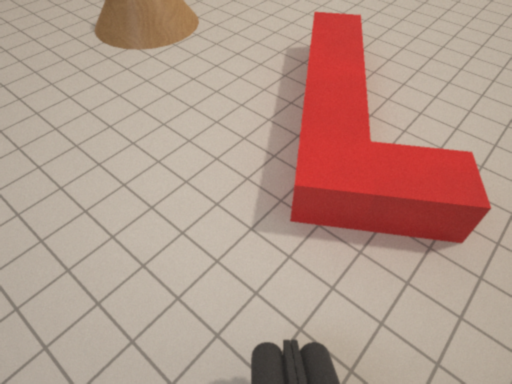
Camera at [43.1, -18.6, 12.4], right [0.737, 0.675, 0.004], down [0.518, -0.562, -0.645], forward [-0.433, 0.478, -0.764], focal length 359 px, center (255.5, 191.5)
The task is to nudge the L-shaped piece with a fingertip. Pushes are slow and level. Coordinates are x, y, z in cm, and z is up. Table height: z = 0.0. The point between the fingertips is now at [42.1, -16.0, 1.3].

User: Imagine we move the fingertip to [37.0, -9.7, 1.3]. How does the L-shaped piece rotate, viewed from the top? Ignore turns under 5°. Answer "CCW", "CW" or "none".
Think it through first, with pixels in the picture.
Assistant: The push goes from [289, 372] to [290, 168].
In the picture, it goes mostly up.
The center of mass is at [347, 114].
The push's line passes left of the center of mass.
Pushing up, left of the center of mass, turns it clockwise.
Answer: CW
